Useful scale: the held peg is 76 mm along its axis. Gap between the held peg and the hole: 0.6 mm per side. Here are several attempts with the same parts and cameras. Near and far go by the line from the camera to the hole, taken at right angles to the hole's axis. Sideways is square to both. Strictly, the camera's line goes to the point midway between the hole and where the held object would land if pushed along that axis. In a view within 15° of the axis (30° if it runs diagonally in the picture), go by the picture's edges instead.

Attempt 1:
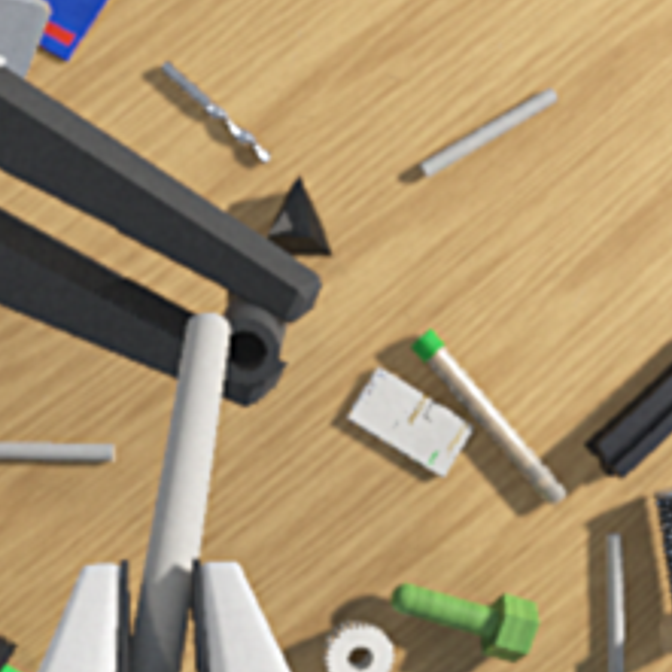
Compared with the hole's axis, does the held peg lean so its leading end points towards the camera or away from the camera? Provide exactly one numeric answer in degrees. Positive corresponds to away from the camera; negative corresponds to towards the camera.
-19.3
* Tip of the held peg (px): [208, 328]
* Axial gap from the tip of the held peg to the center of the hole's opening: 14 mm

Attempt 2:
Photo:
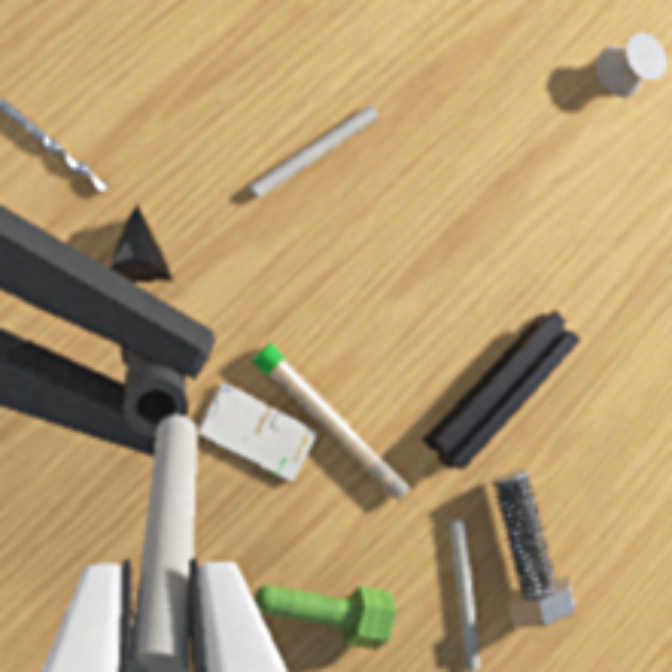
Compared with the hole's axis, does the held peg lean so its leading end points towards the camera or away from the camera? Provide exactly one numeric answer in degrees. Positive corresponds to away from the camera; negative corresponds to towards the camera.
2.4
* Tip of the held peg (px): [176, 433]
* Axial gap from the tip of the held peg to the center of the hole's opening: 22 mm

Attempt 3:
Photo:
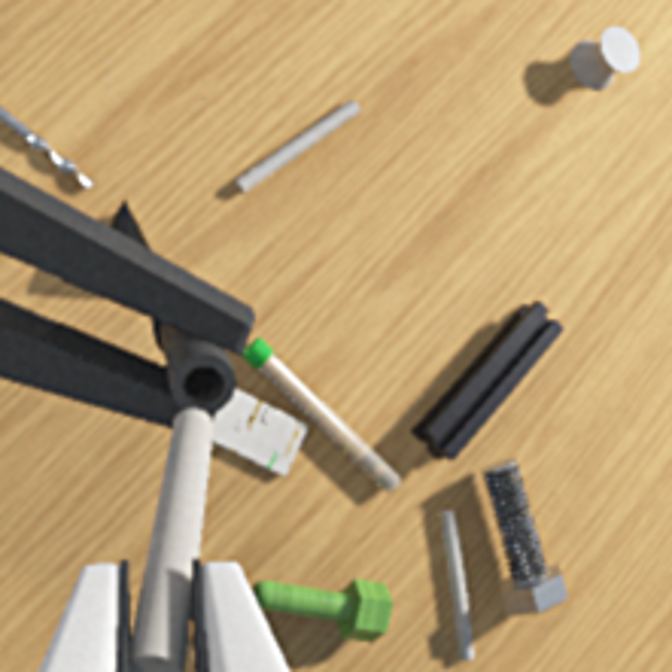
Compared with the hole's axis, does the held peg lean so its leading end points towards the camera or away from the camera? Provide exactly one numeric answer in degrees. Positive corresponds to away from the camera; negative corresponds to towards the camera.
2.4
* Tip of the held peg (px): [193, 427]
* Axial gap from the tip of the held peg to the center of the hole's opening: 20 mm

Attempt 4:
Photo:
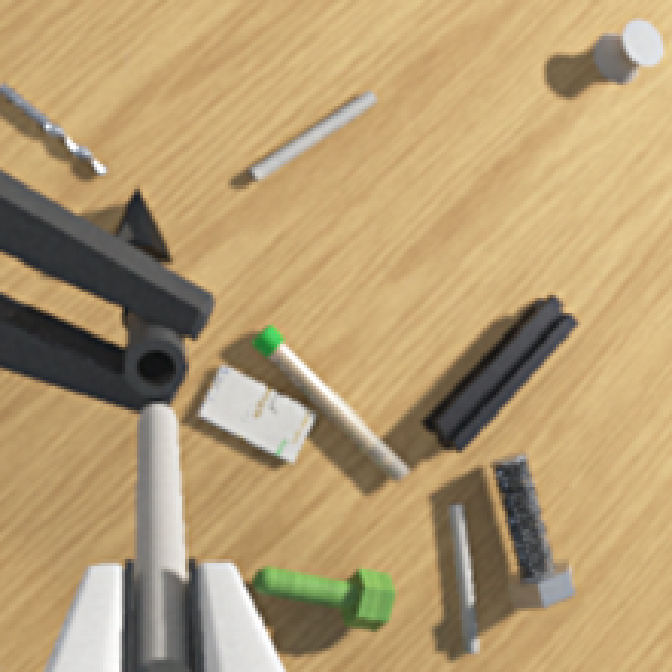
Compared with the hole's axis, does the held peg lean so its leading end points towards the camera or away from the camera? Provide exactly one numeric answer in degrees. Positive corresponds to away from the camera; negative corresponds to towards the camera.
0.0
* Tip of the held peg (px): [157, 422]
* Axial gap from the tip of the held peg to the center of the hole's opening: 27 mm

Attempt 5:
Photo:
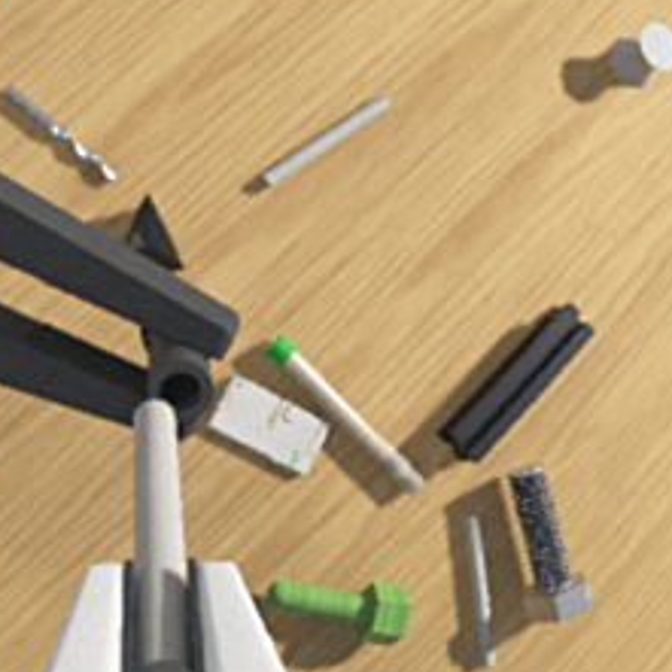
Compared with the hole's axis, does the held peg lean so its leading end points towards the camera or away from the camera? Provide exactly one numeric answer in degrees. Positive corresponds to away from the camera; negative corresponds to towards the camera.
-0.9
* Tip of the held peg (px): [154, 418]
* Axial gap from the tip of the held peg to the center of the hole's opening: 15 mm

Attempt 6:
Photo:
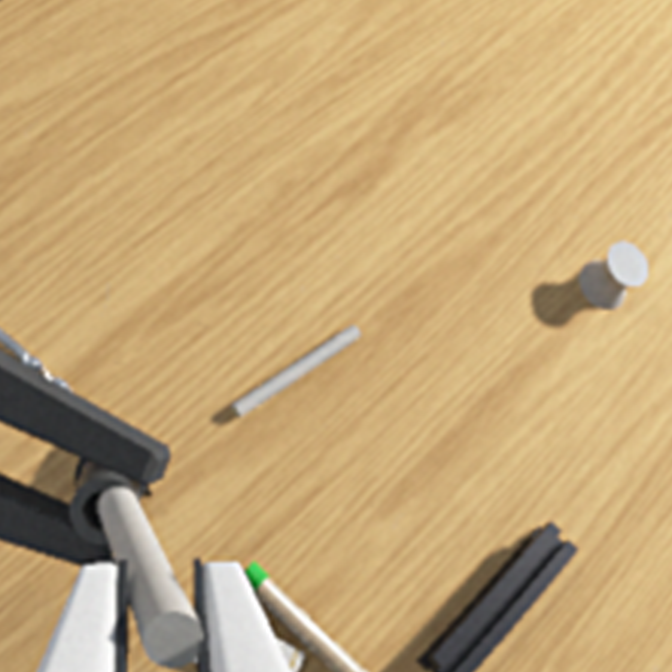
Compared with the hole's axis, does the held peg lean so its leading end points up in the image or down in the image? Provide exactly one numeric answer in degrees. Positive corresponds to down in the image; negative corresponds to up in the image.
0.1
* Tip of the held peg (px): [117, 506]
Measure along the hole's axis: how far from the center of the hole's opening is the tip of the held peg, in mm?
Can't tell exactly from nearly end-on: roughly 0 to 12 mm. A side view would help.

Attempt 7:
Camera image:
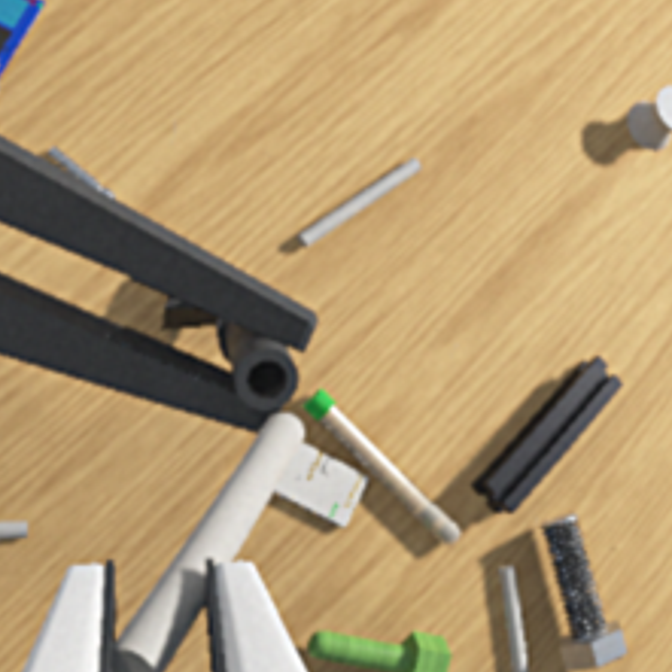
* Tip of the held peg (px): [284, 431]
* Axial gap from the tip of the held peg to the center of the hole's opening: 27 mm

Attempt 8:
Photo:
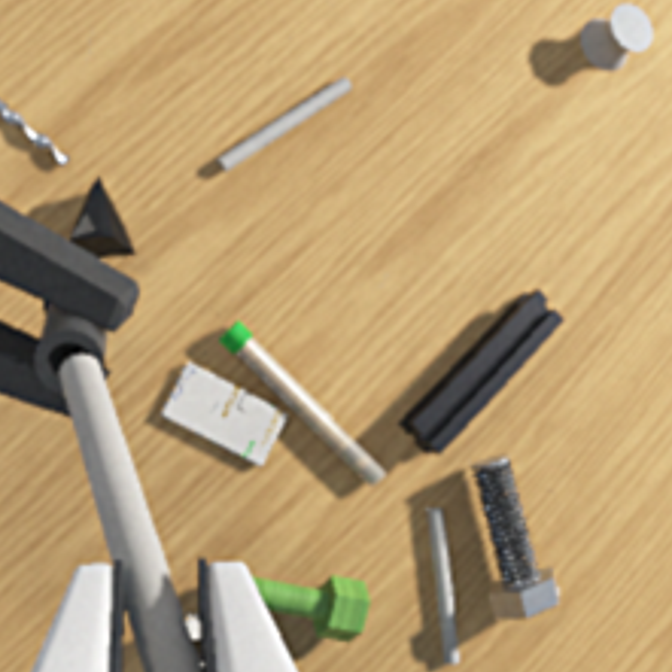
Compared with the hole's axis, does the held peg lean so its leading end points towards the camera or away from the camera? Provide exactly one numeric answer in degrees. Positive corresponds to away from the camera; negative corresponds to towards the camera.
-9.3
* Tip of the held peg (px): [80, 372]
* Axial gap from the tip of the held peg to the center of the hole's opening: 10 mm
